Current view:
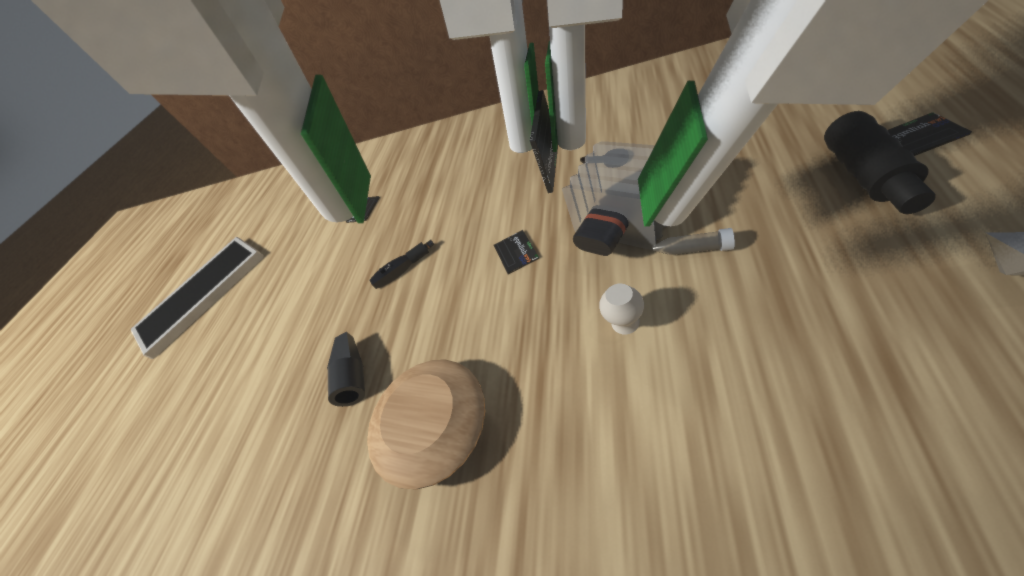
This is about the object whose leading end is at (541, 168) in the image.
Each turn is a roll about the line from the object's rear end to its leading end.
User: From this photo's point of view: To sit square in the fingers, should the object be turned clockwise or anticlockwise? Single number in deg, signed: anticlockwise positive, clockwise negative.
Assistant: -10

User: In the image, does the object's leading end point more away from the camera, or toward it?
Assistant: toward

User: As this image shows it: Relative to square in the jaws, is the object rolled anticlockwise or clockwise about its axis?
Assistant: anticlockwise
